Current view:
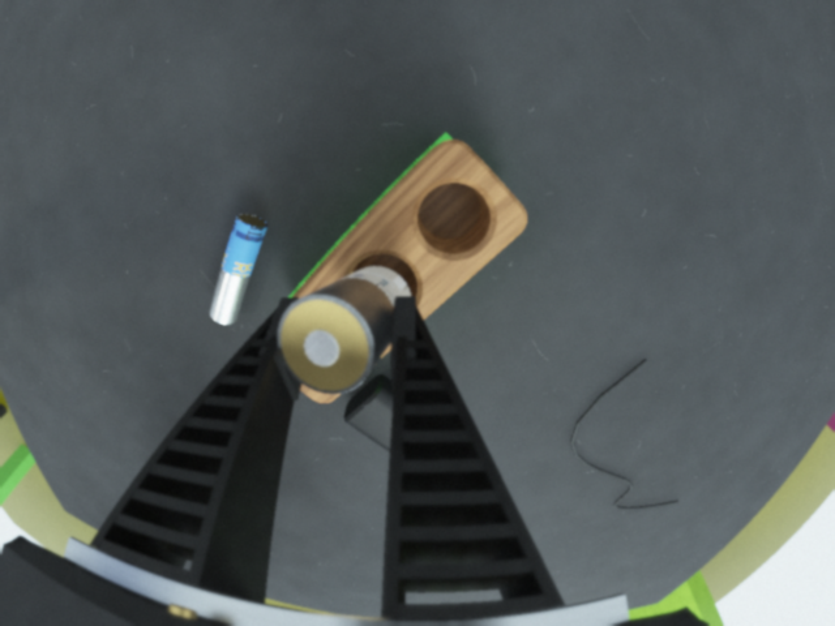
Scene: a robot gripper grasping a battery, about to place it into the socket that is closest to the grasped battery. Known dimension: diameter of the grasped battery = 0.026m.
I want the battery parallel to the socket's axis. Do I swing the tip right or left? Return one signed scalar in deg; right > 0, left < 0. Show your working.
Tip at (376, 301)
50 mm back along its center line: (322, 347)
If it were straight, that would be at (355, 379)
The difference has a component of 39.8 px left
At about 4.06 px/mm, that's 39.8 / 4.06 = 9.8 mm
Its tail end leans asin(9.8 / 50) = 11° that way, so its tip points right
Answer: -11

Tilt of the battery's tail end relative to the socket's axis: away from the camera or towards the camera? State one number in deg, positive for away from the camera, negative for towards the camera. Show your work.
Tip at (376, 301)
50 mm back along its center line: (322, 347)
If it were straight, that would be at (355, 379)
The difference has a component of 19.4 px towards the camera
At about 3.37 px/mm, that's 19.4 / 3.37 = 5.8 mm
Its tail end leans asin(5.8 / 50) = 7° that way, so its tip points away from the camera
Answer: -7

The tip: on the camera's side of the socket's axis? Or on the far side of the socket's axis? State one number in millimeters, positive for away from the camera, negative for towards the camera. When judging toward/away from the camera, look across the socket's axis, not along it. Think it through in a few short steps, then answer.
Tip at (376, 301), socket at (382, 288)
Gap along the axis ≈ 5.5 mm
Pushed straight in, it lands at (378, 295)
Its miss has a component of 7.7 px away from the camera
Scale that way ≈ 2.46 px/mm
Offset = 7.7 / 2.46 = 3.1 mm
Answer: 3.1

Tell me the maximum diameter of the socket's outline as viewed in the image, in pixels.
70 px

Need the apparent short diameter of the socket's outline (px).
65 px

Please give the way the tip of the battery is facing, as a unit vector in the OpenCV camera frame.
[0.15, -0.27, 0.95]

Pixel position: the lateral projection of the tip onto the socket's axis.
(381, 294)
